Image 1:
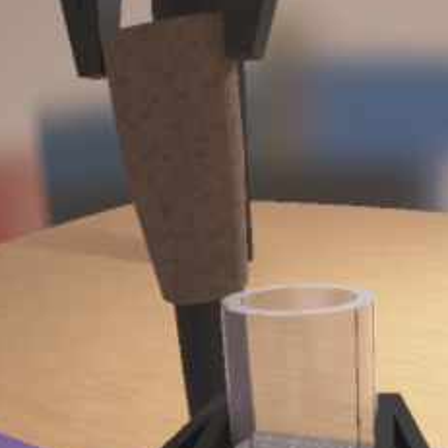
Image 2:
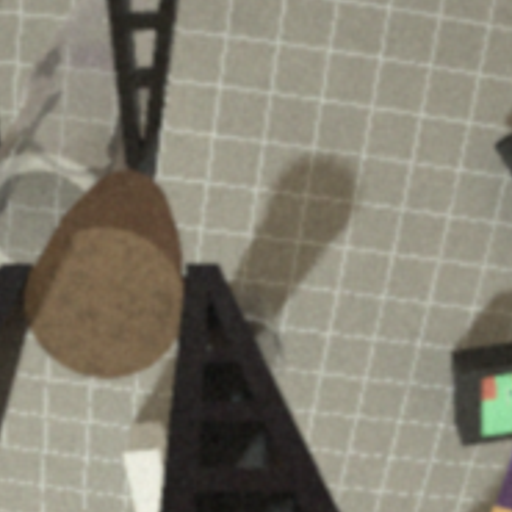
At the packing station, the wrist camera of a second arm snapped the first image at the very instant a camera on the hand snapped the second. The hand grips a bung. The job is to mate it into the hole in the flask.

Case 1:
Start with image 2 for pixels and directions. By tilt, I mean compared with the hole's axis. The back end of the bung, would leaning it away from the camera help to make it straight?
Yes
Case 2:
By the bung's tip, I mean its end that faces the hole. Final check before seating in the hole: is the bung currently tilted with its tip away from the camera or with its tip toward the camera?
It is tilted with its tip 11° away from the camera.
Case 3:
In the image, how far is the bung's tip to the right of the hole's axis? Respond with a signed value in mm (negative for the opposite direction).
14.1
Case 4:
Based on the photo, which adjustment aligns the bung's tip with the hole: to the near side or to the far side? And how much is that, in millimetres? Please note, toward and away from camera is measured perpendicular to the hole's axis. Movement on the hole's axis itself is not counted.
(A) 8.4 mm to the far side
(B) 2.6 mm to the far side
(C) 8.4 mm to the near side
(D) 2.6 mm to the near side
A
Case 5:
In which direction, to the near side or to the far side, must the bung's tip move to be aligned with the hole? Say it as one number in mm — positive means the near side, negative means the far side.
-8.4
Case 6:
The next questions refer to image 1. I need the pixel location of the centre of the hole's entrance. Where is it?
x=298, y=297
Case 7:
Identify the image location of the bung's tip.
x=205, y=287
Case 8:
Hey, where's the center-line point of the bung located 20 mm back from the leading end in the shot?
x=186, y=176
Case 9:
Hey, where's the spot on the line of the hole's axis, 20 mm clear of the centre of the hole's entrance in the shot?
x=294, y=183
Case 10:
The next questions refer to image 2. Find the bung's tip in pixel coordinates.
x=126, y=212
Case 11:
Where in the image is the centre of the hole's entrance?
x=41, y=221
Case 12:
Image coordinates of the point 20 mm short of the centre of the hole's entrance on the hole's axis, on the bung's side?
x=20, y=276
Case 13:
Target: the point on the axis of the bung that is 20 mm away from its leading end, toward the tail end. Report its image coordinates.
x=118, y=246
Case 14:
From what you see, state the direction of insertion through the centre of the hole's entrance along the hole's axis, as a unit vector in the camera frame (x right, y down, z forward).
[0.02, -0.51, 0.86]
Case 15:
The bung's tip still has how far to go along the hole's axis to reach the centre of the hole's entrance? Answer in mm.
2.6 mm
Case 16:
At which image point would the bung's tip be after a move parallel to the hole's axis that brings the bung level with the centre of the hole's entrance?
x=127, y=206
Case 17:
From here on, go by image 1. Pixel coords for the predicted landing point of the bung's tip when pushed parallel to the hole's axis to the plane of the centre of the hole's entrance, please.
x=206, y=301
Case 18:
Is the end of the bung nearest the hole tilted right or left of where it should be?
right
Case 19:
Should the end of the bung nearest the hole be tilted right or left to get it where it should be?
left
